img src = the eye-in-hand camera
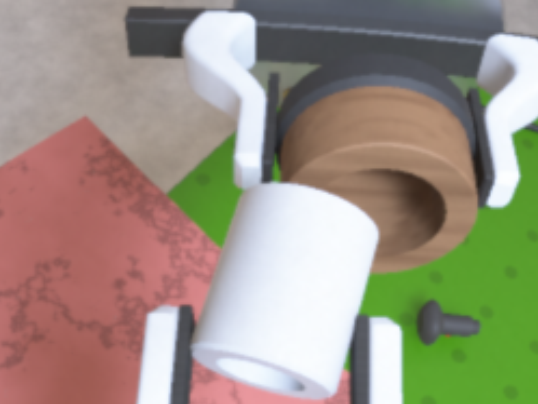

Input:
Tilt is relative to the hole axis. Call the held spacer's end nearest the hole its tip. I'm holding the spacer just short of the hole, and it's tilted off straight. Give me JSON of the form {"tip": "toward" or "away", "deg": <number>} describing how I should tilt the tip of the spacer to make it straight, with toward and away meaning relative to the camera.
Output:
{"tip": "away", "deg": 15}
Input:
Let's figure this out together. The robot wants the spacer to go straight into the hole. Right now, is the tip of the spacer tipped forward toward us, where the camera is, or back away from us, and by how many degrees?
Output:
Forward toward us, 15 degrees.
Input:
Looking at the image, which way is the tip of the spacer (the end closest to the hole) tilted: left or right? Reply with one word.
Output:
right
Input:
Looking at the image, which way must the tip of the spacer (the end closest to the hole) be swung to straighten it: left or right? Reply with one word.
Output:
left
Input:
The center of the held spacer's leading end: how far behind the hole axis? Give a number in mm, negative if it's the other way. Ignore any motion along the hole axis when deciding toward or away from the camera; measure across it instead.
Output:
-7
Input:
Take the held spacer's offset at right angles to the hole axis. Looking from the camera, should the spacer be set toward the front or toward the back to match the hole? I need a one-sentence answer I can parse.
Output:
It should be set toward the back.
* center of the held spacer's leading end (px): (308, 219)
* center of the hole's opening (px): (378, 215)
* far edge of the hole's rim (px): (376, 257)
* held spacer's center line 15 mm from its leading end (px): (284, 297)
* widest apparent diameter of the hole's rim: 137 px
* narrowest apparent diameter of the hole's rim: 88 px
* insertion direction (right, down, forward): [0.02, -0.83, 0.56]
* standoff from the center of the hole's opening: 7 mm
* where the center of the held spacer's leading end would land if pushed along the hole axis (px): (309, 192)
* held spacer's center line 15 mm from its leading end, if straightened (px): (306, 290)
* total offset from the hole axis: 14 mm
